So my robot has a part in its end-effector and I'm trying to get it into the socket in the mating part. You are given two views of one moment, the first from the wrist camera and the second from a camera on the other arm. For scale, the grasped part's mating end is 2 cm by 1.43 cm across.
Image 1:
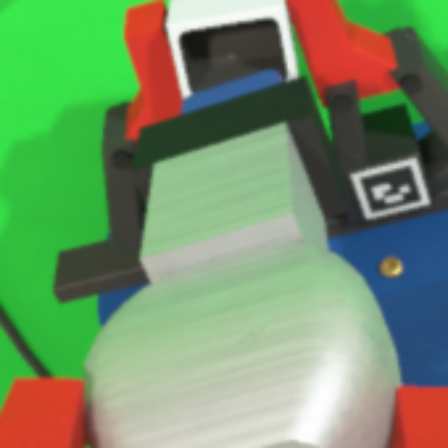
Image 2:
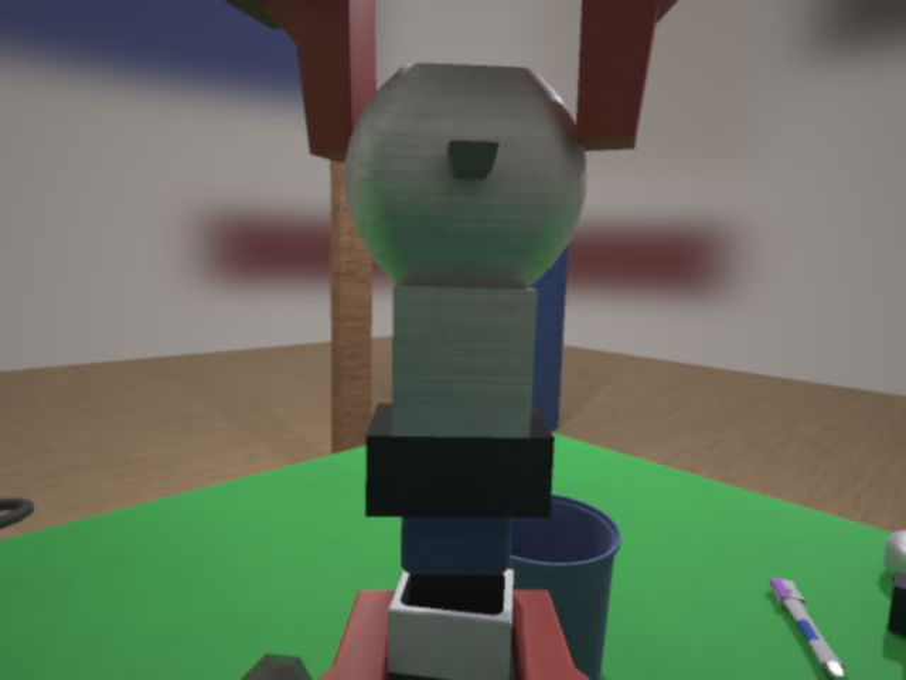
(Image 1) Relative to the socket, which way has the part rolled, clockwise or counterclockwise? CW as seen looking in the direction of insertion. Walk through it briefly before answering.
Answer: Across its tip, its midline runs from (194, 126) to (287, 96)
Matched to the socket, that would run from (192, 119) to (289, 104)
So it's rolled about 10° counterclockwise
Answer: counterclockwise
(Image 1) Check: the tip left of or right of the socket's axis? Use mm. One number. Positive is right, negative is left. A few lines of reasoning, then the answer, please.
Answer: Tip at (240, 111), socket at (233, 56)
Gap along the axis ≈ 11.3 mm
Pushed straight in, it lands at (240, 83)
Its miss has a component of 7.5 px right
Scale that way ≈ 4.94 px/mm
Offset = 7.5 / 4.94 = 1.5 mm
Answer: 1.5
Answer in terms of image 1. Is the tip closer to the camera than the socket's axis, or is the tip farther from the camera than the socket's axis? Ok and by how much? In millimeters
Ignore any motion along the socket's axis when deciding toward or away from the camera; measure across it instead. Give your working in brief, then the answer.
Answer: Image 1: tip at (240, 111), socket at (233, 56)
Image 2: tip at (454, 553), socket at (454, 587)
Let g be the gap along the axis, d the offset away from image 1's camera, and s the offset to the right in image 1
s ≈ 1.5 mm
In image 1 it looks 10.5 mm out along the axis: 0.45 g + 0.89 d - 0.01 s = 10.5
In image 2 it looks 6.0 mm out along the axis: 0.83 g - 0.53 d - 0.16 s = 6.0
Solving: g = 11.4 mm, d = 6.1 mm
Answer: farther, 6.1 mm
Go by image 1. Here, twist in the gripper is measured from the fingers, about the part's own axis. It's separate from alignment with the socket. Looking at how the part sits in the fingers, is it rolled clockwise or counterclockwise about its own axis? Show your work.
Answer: Across its tip, its midline runs from (194, 126) to (287, 96)
Square in the fingers, that would run from (191, 111) to (289, 112)
So it's rolled about 21° counterclockwise
Answer: counterclockwise
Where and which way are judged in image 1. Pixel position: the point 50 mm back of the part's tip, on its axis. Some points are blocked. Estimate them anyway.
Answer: (240, 284)
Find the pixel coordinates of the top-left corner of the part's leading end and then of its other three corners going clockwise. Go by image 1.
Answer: (181, 97), (275, 67), (298, 126), (206, 154)
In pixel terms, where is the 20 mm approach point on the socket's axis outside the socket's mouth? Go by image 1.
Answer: (232, 106)
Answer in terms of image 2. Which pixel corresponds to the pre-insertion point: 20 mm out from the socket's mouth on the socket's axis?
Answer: (457, 496)
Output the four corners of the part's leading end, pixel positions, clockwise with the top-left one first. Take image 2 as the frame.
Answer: (406, 535), (498, 535), (508, 574), (402, 574)
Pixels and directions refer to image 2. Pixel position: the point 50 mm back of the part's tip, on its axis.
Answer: (461, 293)
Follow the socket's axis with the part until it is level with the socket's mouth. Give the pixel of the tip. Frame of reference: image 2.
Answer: (452, 607)
